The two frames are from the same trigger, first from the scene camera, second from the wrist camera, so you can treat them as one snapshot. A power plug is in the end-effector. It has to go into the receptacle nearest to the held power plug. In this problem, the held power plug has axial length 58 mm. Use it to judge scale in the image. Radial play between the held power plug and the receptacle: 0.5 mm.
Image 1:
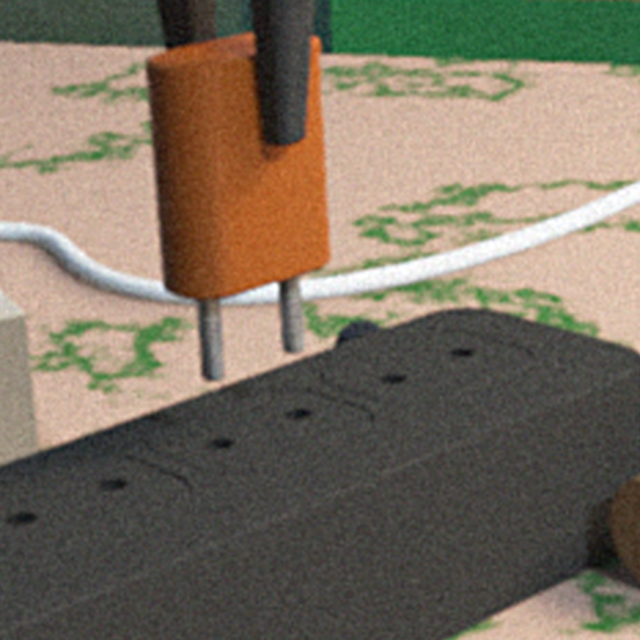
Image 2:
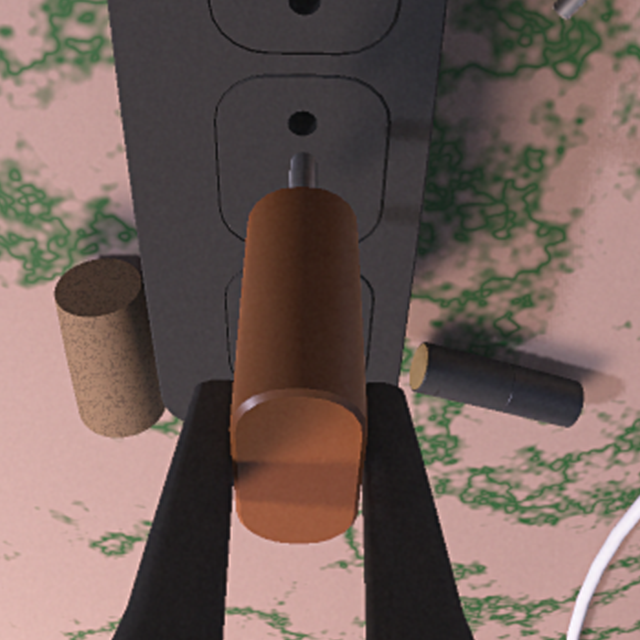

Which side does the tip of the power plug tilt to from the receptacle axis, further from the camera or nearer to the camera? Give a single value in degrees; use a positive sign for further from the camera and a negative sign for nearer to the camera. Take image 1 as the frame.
-0.1
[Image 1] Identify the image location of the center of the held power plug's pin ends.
(254, 365)
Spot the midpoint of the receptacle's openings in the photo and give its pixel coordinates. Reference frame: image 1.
(259, 429)
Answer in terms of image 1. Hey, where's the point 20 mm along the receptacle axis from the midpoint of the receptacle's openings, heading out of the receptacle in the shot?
(252, 325)
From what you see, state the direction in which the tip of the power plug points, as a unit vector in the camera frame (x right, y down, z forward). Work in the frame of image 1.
[0.05, 0.95, 0.29]
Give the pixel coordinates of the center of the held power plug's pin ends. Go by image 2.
(302, 206)
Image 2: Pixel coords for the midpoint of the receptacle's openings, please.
(301, 167)
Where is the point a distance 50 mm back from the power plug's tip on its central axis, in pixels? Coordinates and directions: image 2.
(298, 427)
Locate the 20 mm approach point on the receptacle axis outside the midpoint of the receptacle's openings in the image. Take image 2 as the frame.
(300, 232)
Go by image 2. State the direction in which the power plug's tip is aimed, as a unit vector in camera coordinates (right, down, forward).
[0.02, -0.79, 0.61]
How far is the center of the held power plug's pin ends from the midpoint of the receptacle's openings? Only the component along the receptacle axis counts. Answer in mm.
12.4 mm
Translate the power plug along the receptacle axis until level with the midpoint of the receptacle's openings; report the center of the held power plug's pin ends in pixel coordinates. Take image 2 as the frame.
(303, 167)
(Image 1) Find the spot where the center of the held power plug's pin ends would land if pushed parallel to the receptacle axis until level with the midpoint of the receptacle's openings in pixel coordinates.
(258, 428)
